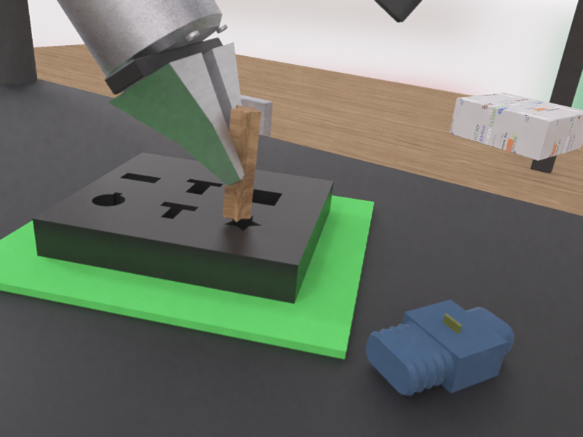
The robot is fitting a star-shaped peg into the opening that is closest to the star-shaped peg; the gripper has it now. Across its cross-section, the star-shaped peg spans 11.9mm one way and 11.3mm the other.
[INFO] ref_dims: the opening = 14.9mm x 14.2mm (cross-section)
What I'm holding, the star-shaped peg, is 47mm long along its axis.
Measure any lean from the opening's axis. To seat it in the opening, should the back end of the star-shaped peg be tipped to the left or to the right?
left
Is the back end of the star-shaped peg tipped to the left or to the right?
right
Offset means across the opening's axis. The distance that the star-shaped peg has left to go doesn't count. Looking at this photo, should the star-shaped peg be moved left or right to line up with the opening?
It should be moved right.
